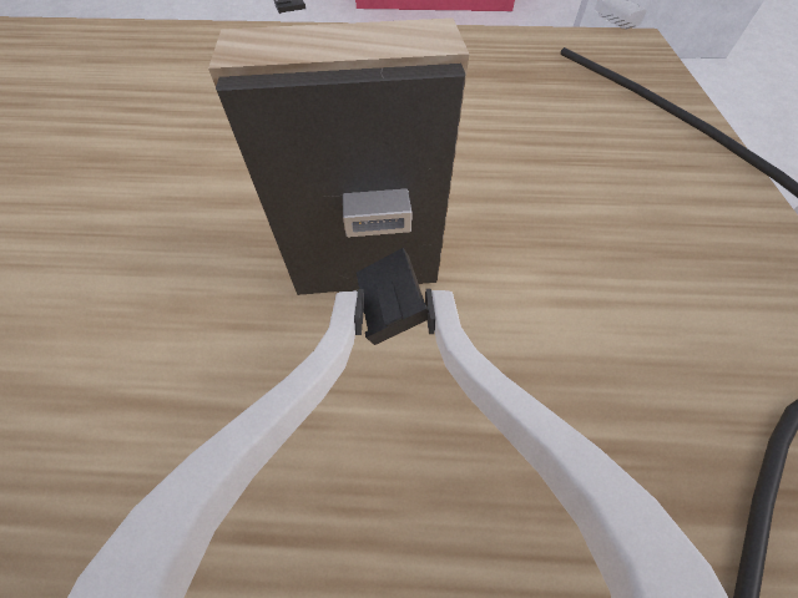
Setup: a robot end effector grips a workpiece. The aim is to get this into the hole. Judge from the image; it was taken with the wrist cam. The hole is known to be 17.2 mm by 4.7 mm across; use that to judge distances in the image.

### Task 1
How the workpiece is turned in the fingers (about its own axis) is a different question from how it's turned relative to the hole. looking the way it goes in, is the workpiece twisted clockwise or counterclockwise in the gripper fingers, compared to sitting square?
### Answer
counterclockwise

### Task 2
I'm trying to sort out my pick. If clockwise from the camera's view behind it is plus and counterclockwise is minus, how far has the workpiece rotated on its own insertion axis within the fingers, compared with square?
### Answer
-26.7°

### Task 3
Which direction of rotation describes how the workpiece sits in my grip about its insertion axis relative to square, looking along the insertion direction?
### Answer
Counterclockwise

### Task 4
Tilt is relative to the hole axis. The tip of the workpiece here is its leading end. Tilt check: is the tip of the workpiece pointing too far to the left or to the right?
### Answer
left

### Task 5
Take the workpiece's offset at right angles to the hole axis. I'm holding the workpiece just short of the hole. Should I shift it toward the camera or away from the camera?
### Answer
I should shift it toward the camera.

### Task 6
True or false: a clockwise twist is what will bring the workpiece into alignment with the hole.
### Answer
True

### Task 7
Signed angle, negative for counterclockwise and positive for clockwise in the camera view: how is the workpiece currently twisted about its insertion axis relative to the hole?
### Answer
-25.4°

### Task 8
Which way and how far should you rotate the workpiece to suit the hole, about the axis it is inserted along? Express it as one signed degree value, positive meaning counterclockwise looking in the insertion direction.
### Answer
-25.4°

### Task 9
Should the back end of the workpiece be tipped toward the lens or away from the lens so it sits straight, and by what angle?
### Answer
Away from the lens, 6.4°

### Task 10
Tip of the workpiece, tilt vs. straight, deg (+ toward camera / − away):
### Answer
-6.4°

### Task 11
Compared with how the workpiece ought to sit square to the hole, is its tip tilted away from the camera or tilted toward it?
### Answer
Away from the camera
